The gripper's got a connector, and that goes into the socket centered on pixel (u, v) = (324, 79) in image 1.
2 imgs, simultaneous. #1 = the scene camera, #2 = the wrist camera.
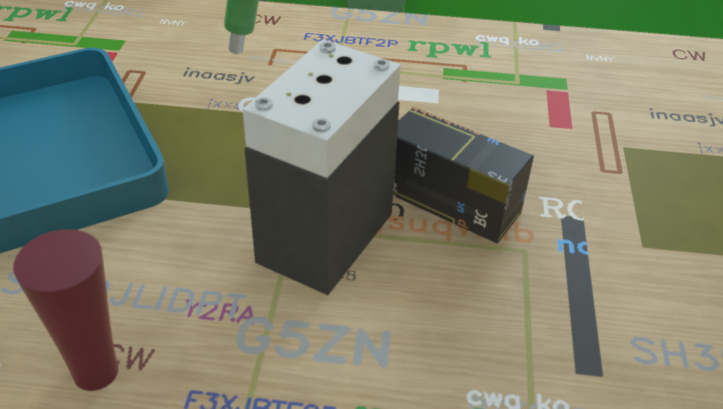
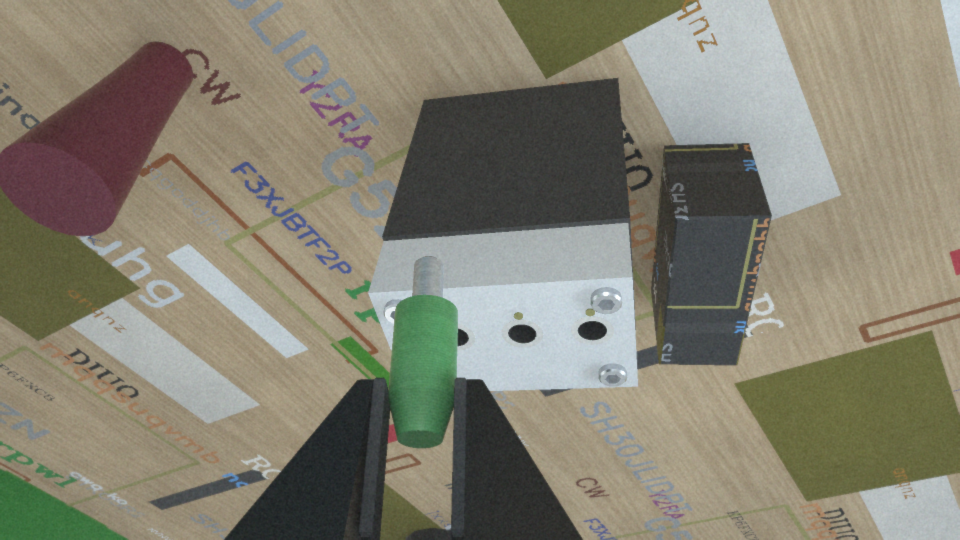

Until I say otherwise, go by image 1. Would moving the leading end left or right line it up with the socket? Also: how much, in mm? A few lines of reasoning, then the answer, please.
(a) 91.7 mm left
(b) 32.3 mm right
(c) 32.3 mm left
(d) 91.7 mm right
Leading end at (235, 51), socket at (324, 79)
Gap along the axis ≈ 8.9 mm
Pushed straight in, it lands at (237, 71)
Its miss has a component of 86.3 px left
Scale that way ≈ 2.67 px/mm
Offset = 86.3 / 2.67 = 32.3 mm
Final answer: b

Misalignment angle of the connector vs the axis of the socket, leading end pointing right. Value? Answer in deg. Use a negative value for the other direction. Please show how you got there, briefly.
Leading end at (235, 51)
20 mm back along its center line: (242, 4)
If it were straight, that would be at (230, 2)
The difference has a component of 11.2 px right
At about 2.85 px/mm, that's 11.2 / 2.85 = 3.9 mm
Its tail end leans asin(3.9 / 20) = 11° that way, so its leading end points left
Final answer: -11

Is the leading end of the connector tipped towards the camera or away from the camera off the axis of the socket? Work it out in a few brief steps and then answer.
If it were straight, the connector would be seen about 58° from end-on
It's seen about 55° from end-on
Its tail end leans 58 - 55 = 3° towards the camera, so its leading end points away from the camera
Final answer: away

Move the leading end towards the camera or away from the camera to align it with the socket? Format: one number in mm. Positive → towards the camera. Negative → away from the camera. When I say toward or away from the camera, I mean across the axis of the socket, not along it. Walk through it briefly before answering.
Image 1: leading end at (235, 51), socket at (324, 79)
Image 2: leading end at (429, 262), socket at (522, 333)
Let g be the gap along the axis, d the offset away from image 1's camera, and s the offset to the right in image 1
s ≈ -32.4 mm
In image 1 it looks 10.4 mm out along the axis: 0.83 g + 0.56 d + 0.04 s = 10.4
In image 2 it looks -11.8 mm out along the axis: 0.75 g - 0.48 d + 0.46 s = -11.8
Solving: g = 9.0 mm, d = 7.6 mm
Final answer: 7.6

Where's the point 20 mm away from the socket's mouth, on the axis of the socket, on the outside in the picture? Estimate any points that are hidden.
(323, 32)

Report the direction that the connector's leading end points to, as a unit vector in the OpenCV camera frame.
[-0.23, 0.69, 0.69]

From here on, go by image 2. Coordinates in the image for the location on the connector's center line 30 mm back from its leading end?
(421, 412)

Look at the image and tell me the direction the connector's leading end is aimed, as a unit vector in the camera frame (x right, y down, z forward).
[0.00, -0.81, 0.59]

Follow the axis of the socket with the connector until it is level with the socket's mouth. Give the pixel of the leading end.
(436, 230)
